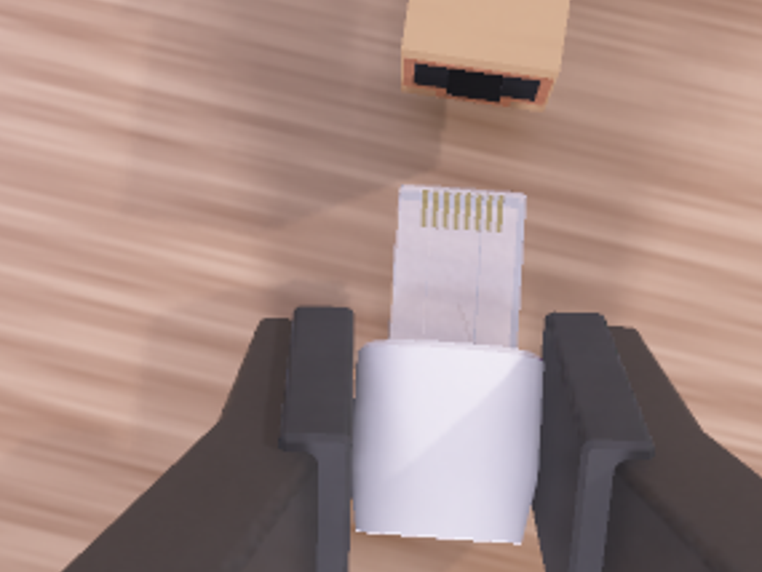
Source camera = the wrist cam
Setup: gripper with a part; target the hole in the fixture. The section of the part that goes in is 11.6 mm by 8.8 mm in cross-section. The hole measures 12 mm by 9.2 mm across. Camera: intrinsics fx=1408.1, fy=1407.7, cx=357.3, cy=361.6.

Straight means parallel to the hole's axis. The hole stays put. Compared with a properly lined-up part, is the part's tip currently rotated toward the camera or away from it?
The tip is rotated 2° away from the camera.
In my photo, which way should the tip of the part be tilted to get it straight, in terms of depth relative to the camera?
Toward the camera
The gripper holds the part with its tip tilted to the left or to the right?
The tip is tilted to the left.
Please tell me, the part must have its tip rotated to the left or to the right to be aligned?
To the right.
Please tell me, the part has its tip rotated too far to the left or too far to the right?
Too far to the left.
